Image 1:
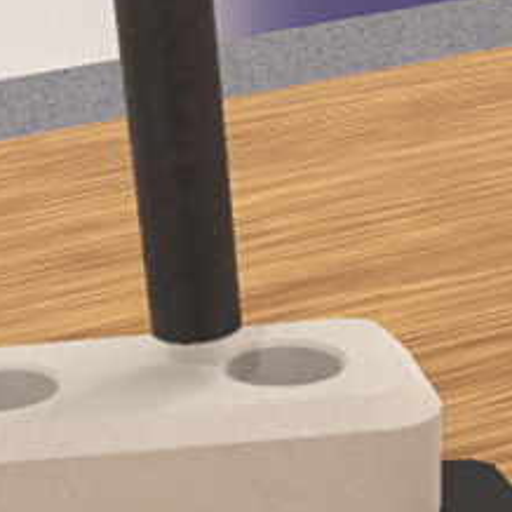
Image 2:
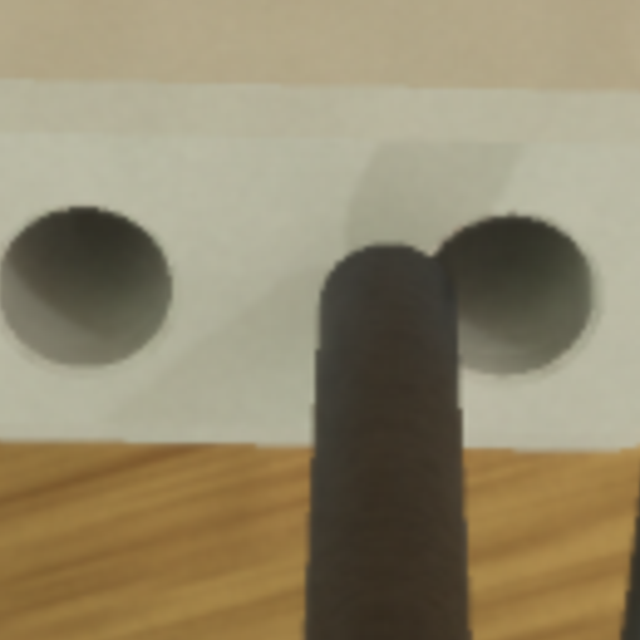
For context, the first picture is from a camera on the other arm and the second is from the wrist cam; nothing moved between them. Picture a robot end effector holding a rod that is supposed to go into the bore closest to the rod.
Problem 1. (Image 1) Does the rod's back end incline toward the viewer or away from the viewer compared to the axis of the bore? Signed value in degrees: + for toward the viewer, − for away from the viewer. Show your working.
If it were straight, the rod would be seen about 70° from end-on
It's seen about 69° from end-on
Its back end leans 70 - 69 = 1° toward the viewer, so its tip points away from the viewer
So: 1

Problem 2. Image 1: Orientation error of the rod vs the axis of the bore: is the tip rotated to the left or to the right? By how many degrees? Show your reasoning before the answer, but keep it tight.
Tip at (196, 327)
20 mm back along its center line: (169, 58)
If it were straight, that would be at (183, 55)
The difference has a component of 13.9 px to the left
At about 14.5 px/mm, that's 13.9 / 14.5 = 1.0 mm
Its back end leans asin(1.0 / 20) = 3° that way, so its tip points to the right
So: Right, 3°

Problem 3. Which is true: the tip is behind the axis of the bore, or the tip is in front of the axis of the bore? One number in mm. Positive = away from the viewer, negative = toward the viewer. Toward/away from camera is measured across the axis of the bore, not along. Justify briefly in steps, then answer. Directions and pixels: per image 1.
Image 1: tip at (196, 327), bore at (282, 362)
Image 2: tip at (387, 306), bore at (507, 300)
Let g be the gap along the axis, d the offset away from image 1's camera, and s the offset to the right in image 1
s ≈ -6.3 mm
In image 1 it looks 2.8 mm out along the axis: 0.93 g + 0.37 d + 0.01 s = 2.8
In image 2 it looks -0.9 mm out along the axis: 0.42 g - 0.85 d + 0.33 s = -0.9
Solving: g = 3.0 mm, d = 0.1 mm
So: 0.1
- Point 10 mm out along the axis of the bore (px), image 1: (279, 233)
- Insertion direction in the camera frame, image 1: [0.08, 0.92, 0.39]
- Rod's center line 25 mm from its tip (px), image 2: (387, 556)
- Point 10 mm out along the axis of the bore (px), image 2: (525, 386)
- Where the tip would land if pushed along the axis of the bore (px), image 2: (384, 281)
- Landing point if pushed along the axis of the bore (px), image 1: (198, 365)

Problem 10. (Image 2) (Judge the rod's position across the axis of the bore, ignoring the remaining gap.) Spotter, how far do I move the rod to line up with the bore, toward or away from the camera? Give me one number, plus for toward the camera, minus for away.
-2.1 mm

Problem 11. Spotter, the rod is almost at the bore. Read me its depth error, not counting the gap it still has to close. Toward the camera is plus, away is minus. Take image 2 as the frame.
+2.1 mm
